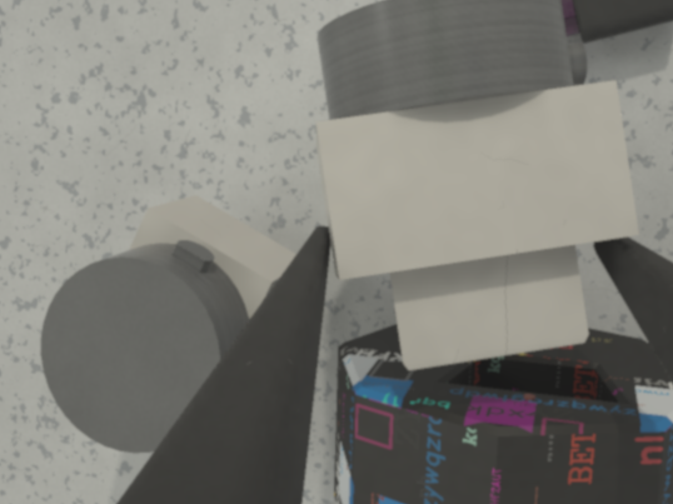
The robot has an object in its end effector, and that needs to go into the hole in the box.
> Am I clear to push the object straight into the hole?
No. Tilt the object's rear end 12 degrees right and 9 degrees towards the camera, pivoting on its tip. Roll it 18 degrees clockwise, as seen from its rear end. Shift the object 9 mm right and 19 mm away from the camera. Then guide it straight in.
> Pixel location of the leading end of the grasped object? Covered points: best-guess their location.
(486, 350)
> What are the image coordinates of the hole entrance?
(534, 373)
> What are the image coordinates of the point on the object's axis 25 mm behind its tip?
(464, 203)
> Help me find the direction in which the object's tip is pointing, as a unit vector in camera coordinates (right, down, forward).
[0.15, 0.99, 0.00]
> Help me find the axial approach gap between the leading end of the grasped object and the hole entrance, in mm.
10
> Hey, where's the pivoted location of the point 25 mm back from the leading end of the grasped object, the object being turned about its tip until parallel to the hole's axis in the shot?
(495, 203)
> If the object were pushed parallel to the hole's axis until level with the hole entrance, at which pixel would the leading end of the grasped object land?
(483, 404)
